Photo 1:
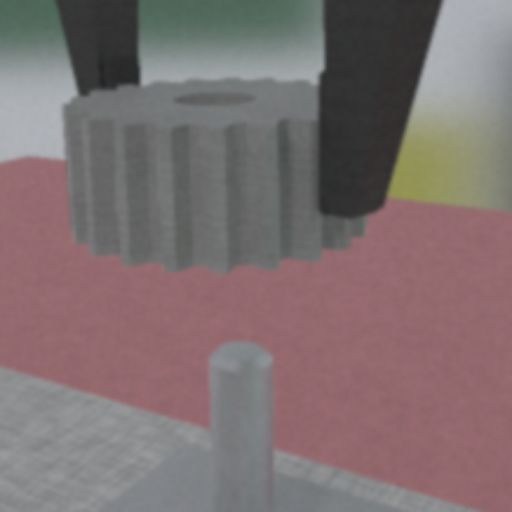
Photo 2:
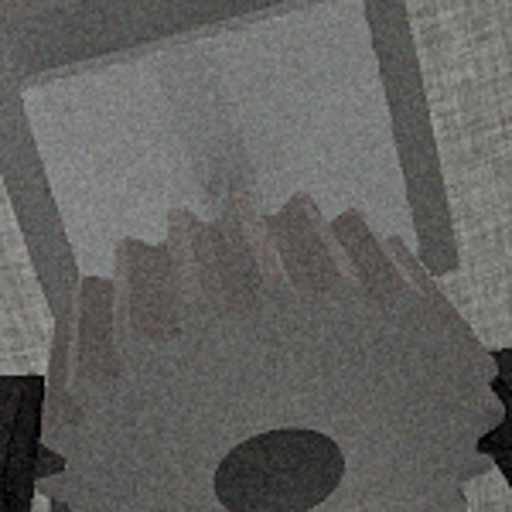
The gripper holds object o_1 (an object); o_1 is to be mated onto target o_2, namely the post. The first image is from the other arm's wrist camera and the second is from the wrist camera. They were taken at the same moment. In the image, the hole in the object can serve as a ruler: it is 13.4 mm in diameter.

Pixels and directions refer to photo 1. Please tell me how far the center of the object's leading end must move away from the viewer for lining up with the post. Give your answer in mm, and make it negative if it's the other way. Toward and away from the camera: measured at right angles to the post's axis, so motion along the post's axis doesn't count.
-3.5
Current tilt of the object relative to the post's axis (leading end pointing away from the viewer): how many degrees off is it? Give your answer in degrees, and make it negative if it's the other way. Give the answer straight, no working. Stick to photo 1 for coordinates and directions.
2
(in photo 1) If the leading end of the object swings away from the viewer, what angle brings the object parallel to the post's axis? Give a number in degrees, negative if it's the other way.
-2
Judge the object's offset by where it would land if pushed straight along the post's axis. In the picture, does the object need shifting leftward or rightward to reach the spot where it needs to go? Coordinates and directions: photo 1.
It needs shifting rightward.
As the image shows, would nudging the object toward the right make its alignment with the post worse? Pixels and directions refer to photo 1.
No
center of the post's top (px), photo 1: (240, 350)
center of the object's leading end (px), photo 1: (218, 222)
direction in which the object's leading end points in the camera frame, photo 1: [0.03, 0.97, 0.24]
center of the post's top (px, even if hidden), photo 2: (263, 288)
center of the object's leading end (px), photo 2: (249, 368)
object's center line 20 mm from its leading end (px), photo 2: (278, 472)
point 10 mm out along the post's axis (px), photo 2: (274, 322)
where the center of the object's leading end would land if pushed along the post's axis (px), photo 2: (230, 290)
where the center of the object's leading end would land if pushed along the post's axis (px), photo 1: (220, 342)
